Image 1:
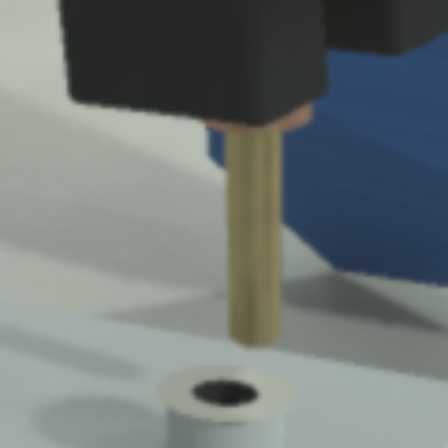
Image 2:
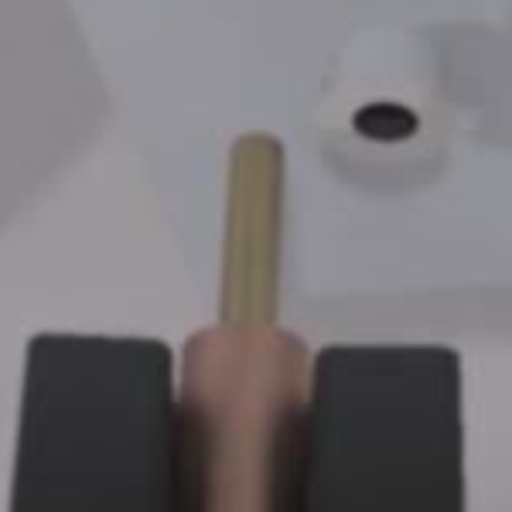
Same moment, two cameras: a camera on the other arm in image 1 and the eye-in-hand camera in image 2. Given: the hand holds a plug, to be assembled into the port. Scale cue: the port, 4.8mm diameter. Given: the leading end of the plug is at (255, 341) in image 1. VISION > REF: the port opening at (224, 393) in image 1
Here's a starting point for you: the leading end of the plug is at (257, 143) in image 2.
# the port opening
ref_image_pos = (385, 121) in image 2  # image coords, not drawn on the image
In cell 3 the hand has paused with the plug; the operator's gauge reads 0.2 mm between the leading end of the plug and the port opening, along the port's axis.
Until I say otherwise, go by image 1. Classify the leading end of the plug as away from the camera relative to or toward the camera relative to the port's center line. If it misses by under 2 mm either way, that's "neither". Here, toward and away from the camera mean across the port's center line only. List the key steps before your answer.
Image 1: tip at (255, 341), port at (224, 393)
Image 2: tip at (257, 143), port at (385, 121)
Let g be the gap along the axis, d the offset away from image 1's camera, and s the offset to the right in image 1
s ≈ 2.1 mm
In image 1 it looks 3.9 mm out along the axis: 0.92 g + 0.4 d = 3.9
In image 2 it looks -9.0 mm across the axis (right is positive): -0.85 d - 0.53 s = -9.0
Solving: g = 0.2 mm, d = 9.3 mm
Final answer: away
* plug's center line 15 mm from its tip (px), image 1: (253, 152)
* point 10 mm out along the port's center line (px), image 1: (228, 259)
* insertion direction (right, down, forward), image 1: [0.01, 0.98, 0.20]
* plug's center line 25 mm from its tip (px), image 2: (241, 447)
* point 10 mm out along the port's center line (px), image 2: (377, 236)
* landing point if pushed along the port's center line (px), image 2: (258, 141)
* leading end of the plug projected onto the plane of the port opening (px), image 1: (255, 344)
